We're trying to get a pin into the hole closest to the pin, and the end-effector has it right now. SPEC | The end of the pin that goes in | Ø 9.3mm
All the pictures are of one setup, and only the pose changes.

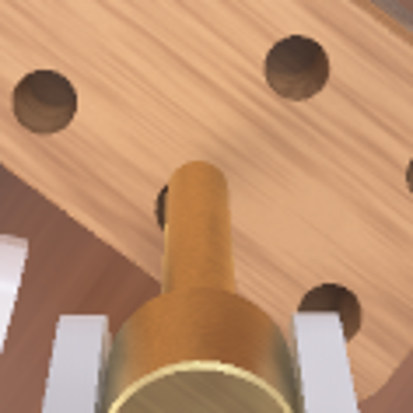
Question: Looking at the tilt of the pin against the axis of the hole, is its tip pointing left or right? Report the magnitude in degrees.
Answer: 0 degrees
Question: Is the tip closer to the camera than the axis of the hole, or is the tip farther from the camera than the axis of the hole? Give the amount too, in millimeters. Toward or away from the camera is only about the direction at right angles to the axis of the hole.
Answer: Closer, 3.8 mm
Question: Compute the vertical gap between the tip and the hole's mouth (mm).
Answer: 1.9 mm

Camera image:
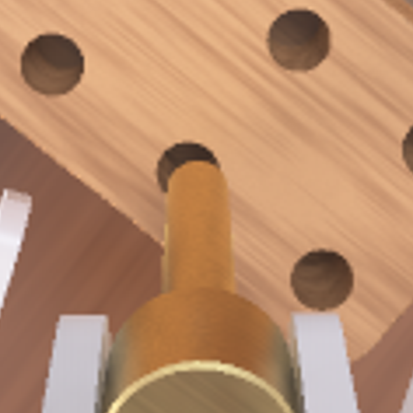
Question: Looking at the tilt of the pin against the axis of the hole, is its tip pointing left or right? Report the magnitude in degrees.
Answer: Left, 1 degree
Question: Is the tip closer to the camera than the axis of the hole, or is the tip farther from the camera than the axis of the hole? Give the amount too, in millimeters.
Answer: Closer, 0.2 mm
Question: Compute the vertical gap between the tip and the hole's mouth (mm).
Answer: 7.7 mm

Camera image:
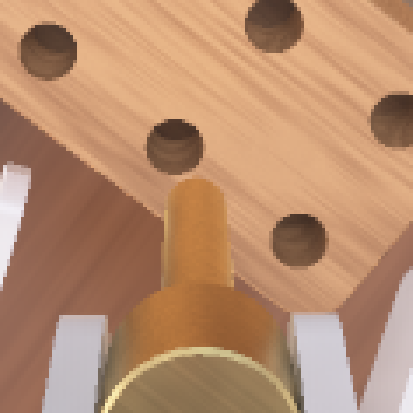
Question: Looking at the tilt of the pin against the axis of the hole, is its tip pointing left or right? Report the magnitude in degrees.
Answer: 0 degrees
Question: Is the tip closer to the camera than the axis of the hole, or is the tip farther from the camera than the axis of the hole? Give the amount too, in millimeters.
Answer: 0.0 mm
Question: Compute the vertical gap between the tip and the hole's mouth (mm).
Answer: 25.8 mm

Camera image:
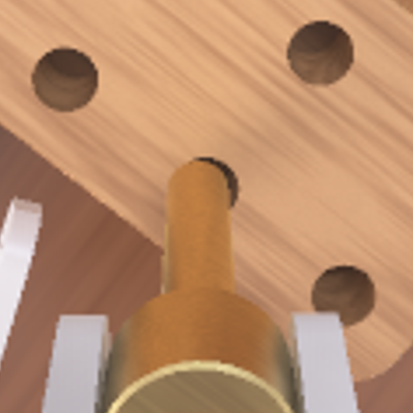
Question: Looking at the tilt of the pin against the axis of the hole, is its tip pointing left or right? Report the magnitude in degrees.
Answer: 0 degrees
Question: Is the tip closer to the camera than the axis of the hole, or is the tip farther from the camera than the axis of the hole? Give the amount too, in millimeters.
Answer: Closer, 0.9 mm
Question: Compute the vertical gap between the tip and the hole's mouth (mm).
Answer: 2.0 mm

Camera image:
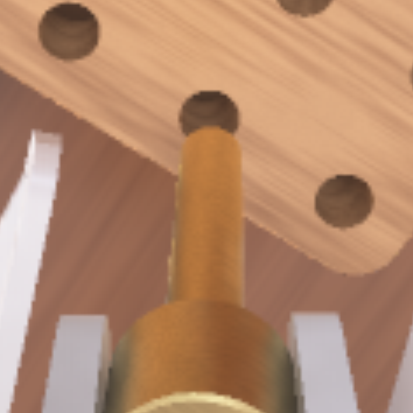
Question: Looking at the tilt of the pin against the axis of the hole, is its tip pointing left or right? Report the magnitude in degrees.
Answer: Right, 3 degrees
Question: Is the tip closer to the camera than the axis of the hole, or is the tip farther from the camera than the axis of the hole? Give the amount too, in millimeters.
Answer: Closer, 2.7 mm
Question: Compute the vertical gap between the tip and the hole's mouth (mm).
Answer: 17.8 mm

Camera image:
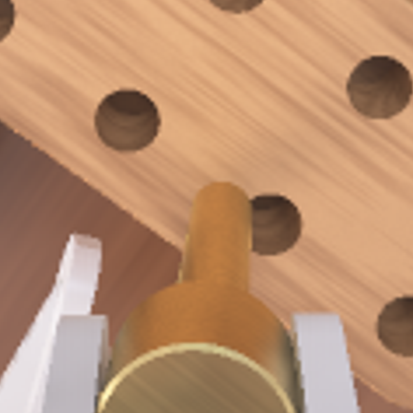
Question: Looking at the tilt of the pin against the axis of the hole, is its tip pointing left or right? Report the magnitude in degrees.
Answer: Right, 3 degrees
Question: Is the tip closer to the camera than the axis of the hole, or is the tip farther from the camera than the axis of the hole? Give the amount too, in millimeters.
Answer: Closer, 4.5 mm
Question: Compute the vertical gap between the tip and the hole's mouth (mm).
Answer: 3.0 mm

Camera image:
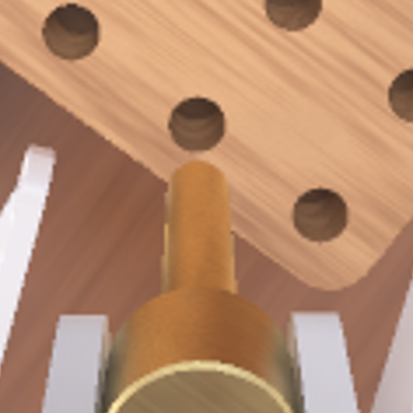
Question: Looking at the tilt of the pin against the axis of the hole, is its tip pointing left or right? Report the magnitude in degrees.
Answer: 0 degrees
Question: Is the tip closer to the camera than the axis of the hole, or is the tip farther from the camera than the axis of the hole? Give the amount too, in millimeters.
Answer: 0.0 mm
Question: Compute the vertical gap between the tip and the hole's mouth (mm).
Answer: 30.0 mm
